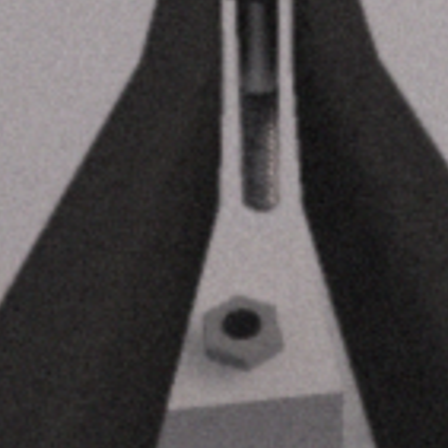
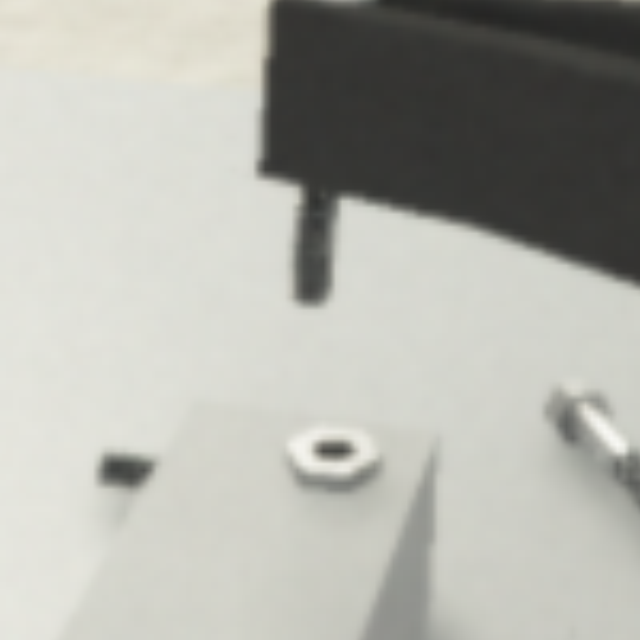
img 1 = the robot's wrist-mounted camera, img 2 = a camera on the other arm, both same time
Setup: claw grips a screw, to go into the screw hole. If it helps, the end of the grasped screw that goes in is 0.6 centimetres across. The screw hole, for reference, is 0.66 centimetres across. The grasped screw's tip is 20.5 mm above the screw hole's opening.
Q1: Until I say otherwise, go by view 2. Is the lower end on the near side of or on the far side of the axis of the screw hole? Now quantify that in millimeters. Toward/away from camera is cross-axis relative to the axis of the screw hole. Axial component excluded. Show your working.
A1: View 2: lower end at (309, 297), screw hole at (333, 449)
View 1: lower end at (261, 200), screw hole at (241, 324)
Let g be the gap along the axis, d the offset away from view 2's camera, and s the offset to the right in view 2
s ≈ -3.5 mm
In view 2 it looks 20.4 mm out along the axis: 0.85 g + 0.52 d = 20.4
In view 1 it looks 4.5 mm across the axis (right is positive): 0.96 d + 0.27 s = 4.5
Solving: g = 20.5 mm, d = 5.7 mm
=> Far side, 5.7 mm

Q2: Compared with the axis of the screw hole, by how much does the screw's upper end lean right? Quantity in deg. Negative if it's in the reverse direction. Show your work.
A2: Lower end at (309, 297)
10 mm back along its center line: (314, 229)
If it were straight, that would be at (309, 230)
The difference has a component of 5.0 px right
At about 7.57 px/mm, that's 5.0 / 7.57 = 0.7 mm
Its upper end leans asin(0.7 / 10) = 4° that way, so its lower end points left
=> 4

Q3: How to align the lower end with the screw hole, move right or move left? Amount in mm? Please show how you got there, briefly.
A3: Lower end at (309, 297), screw hole at (333, 449)
Gap along the axis ≈ 20.5 mm
Pushed straight in, it lands at (308, 428)
Its miss has a component of 24.9 px left
Scale that way ≈ 7.19 px/mm
Offset = 24.9 / 7.19 = 3.5 mm
=> Right, 3.5 mm
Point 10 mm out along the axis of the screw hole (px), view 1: (237, 277)
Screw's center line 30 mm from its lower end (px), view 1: (257, 32)
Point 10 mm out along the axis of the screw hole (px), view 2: (334, 386)
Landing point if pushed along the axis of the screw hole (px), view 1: (267, 299)

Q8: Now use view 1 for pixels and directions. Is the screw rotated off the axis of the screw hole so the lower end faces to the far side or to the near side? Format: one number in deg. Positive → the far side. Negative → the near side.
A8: 3

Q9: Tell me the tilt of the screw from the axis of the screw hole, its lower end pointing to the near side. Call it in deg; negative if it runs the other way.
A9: -3

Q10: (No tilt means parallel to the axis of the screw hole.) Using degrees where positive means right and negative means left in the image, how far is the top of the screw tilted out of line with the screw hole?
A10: 2°

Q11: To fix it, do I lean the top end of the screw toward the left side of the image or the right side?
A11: Left side
